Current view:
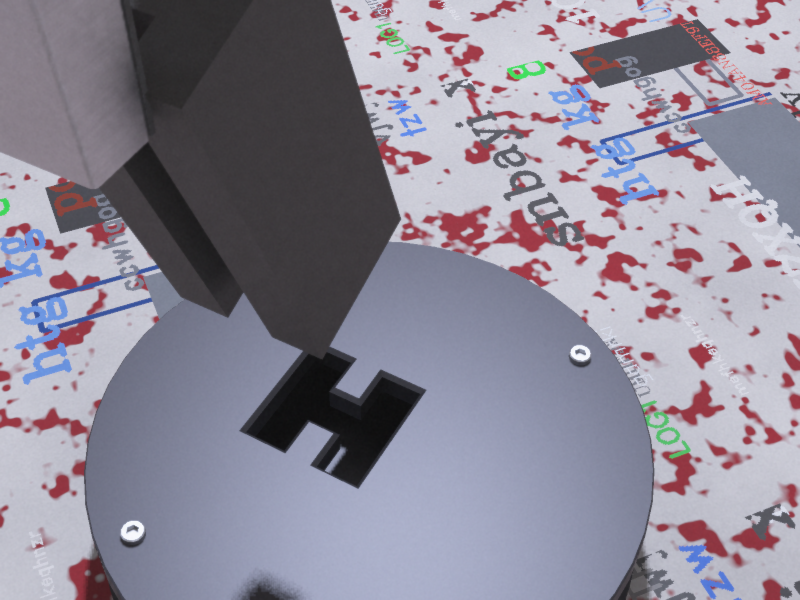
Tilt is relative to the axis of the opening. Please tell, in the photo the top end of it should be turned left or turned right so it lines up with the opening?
right

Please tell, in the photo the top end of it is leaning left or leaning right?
left

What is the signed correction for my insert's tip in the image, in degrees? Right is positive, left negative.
-11.0°

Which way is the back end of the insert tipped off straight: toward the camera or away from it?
The back end is tipped toward the camera.

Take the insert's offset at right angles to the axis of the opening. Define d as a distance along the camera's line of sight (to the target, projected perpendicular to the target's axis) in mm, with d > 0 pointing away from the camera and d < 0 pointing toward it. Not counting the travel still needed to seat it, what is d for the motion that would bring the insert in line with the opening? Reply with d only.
18.8

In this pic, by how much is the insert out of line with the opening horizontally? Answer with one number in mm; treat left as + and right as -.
+6.1 mm
